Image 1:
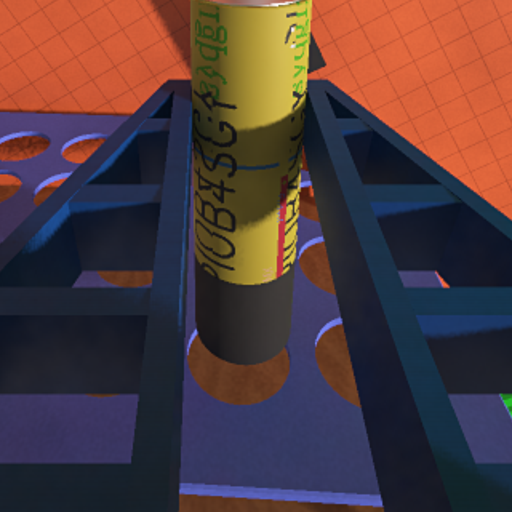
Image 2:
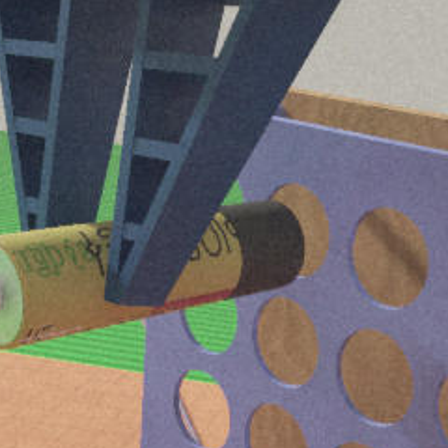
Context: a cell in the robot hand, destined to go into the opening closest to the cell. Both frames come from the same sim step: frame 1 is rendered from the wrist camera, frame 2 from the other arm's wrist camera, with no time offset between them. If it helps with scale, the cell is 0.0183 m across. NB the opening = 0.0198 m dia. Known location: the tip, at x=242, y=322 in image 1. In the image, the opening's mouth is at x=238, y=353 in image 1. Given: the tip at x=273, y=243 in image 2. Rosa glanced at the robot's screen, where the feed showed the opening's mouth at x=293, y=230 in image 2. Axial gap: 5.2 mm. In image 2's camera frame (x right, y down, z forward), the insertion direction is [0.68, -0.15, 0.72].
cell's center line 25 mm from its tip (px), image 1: x=245, y=214
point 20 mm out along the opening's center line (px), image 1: x=241, y=269
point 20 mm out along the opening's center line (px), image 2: x=223, y=242
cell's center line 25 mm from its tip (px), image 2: x=181, y=260
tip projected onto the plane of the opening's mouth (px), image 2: x=290, y=240
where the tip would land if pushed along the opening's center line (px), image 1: x=241, y=342
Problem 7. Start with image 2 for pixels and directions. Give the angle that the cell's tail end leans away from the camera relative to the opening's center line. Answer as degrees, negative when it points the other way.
-1
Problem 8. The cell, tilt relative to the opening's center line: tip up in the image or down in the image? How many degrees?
0°
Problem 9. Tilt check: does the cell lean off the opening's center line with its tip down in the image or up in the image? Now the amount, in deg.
0°
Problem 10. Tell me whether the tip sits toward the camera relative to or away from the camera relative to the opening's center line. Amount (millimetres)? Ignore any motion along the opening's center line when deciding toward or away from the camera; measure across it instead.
away, 1.4 mm
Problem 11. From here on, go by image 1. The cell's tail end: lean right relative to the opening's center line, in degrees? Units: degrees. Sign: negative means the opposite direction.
-1
